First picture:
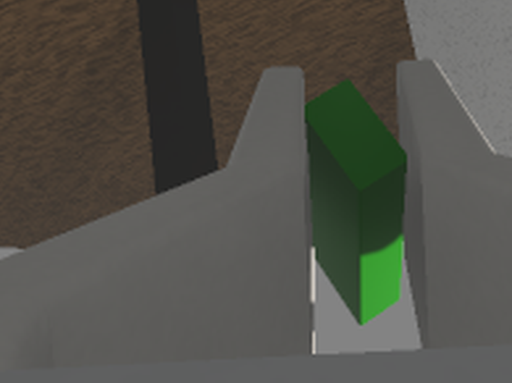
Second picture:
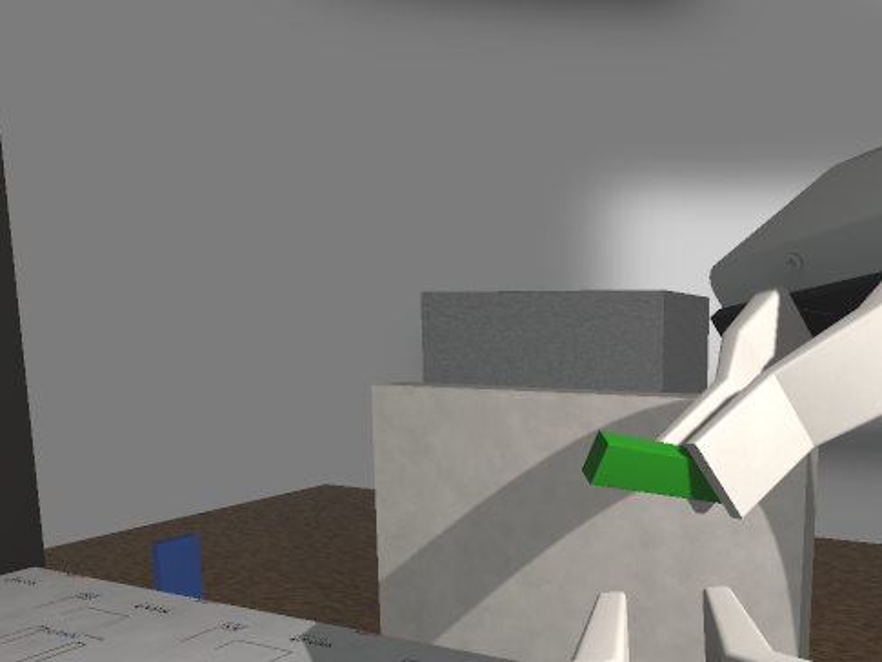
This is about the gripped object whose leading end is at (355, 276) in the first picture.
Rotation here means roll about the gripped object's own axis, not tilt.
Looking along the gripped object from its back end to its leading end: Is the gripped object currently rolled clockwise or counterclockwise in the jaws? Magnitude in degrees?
counterclockwise, 31°

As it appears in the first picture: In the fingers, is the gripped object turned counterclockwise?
yes

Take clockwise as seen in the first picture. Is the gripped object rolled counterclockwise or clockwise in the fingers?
counterclockwise
